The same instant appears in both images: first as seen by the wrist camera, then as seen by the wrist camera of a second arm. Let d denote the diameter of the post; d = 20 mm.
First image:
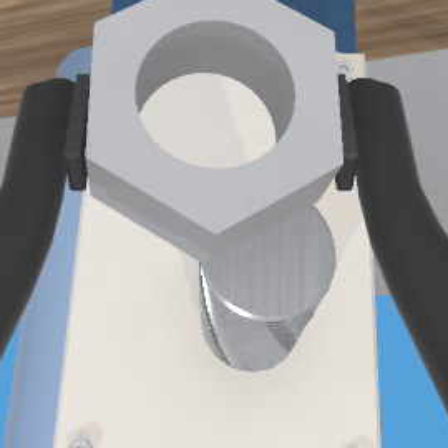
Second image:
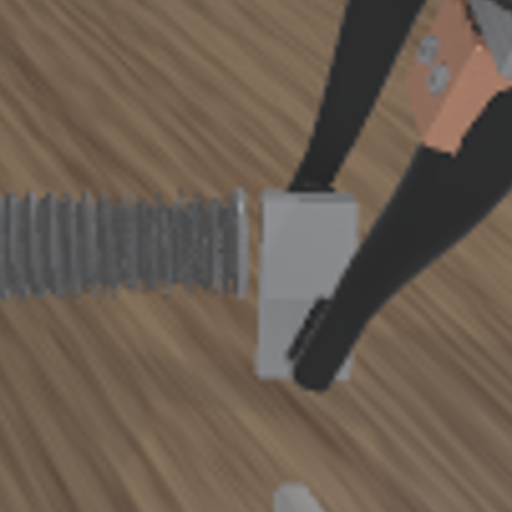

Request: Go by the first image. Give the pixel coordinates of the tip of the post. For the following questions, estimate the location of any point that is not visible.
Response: [267, 250]
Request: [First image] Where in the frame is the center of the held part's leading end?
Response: [205, 137]
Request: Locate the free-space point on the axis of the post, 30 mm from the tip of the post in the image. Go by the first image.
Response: [283, 183]
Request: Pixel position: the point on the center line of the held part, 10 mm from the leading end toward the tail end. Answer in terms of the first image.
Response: [211, 111]
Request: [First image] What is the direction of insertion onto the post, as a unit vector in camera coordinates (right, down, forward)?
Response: [0.00, 0.46, 0.89]
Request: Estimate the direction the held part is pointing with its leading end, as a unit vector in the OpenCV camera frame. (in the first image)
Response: [-0.08, 0.45, 0.89]
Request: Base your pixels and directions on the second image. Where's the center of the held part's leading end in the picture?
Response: [259, 281]
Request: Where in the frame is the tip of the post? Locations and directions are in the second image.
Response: [244, 244]
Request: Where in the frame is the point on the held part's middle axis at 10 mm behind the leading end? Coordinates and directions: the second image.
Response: [313, 282]
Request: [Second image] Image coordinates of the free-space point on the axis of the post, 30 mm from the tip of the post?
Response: [415, 241]
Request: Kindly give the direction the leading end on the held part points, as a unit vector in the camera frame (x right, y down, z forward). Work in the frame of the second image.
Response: [-0.99, -0.03, 0.11]
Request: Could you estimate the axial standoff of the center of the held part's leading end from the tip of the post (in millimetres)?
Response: 3.6
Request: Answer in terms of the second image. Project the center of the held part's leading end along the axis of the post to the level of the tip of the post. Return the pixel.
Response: [240, 281]
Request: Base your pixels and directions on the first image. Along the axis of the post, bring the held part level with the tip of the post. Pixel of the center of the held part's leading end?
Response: [205, 146]
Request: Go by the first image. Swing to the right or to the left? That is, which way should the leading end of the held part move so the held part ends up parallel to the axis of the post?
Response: right
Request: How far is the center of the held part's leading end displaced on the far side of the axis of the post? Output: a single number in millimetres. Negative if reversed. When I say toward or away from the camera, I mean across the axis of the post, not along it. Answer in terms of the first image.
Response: +14.6
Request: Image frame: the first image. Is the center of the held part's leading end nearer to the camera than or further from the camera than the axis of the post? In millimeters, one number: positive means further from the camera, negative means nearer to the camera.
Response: +14.6
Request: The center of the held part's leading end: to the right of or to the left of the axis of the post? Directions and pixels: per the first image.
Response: left
